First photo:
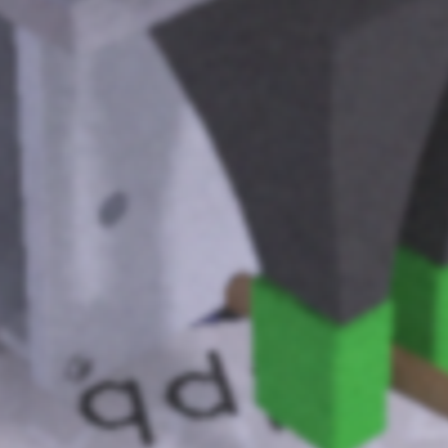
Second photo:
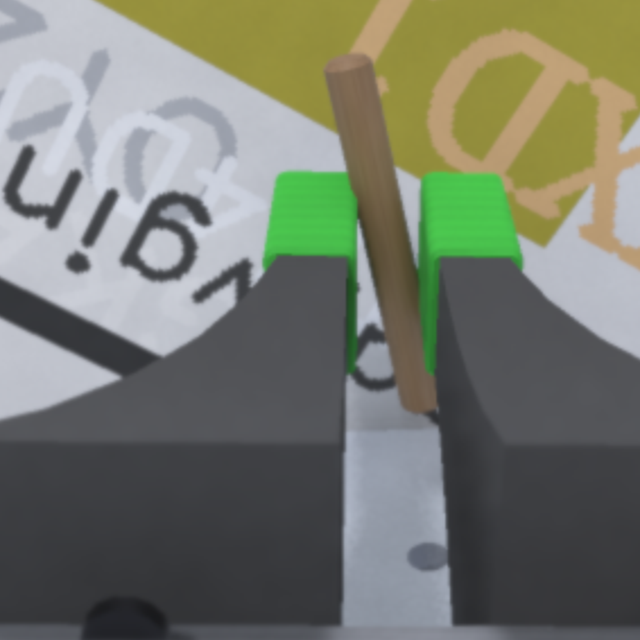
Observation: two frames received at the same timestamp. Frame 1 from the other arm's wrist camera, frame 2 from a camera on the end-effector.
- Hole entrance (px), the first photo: (112, 209)
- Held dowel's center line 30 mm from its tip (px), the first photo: (427, 385)
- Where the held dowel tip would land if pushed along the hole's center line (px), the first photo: (112, 213)
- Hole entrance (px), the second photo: (428, 556)
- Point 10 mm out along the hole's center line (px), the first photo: (161, 239)
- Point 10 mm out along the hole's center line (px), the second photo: (425, 496)
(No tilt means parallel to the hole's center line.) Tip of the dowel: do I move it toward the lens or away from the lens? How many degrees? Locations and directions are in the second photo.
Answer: Away from the lens, 3°
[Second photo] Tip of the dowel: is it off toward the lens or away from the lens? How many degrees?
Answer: Toward the lens, 3°
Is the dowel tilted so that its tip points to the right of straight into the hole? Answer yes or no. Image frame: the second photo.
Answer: yes
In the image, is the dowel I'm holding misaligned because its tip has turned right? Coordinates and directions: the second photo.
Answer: Yes
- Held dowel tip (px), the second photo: (423, 405)
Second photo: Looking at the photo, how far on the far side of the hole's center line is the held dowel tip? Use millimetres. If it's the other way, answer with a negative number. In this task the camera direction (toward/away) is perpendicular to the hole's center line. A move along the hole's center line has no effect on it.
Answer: 0.6
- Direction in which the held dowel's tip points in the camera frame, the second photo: [0.21, 0.90, 0.38]
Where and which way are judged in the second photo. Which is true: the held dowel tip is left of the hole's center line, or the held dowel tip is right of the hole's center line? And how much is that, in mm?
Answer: Right, 0.2 mm
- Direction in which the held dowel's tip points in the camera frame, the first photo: [-0.72, -0.41, 0.56]
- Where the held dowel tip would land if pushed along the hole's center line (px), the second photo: (429, 553)
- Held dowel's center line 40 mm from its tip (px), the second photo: (355, 100)
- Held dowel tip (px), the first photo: (231, 286)
